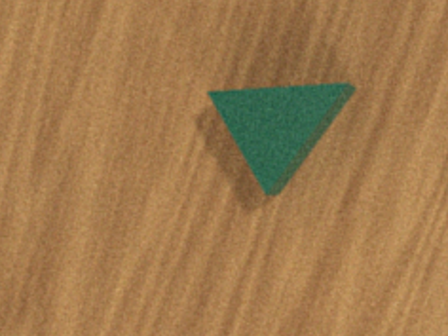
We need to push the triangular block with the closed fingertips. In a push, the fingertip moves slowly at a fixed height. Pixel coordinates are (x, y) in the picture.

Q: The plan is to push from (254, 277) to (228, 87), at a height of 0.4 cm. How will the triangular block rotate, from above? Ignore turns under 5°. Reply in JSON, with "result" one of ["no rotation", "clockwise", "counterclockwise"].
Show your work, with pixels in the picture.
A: In the picture, it goes mostly up.
The center of mass is at (280, 125).
The push's line passes left of the center of mass.
Pushing up, left of the center of mass, turns it clockwise.
Answer: {"result": "clockwise"}
